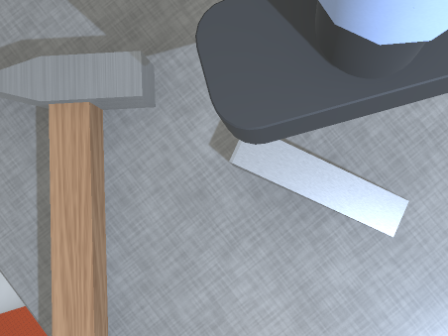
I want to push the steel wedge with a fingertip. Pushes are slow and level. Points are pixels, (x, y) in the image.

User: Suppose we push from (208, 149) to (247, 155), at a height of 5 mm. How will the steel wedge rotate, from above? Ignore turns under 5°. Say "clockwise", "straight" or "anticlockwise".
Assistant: straight
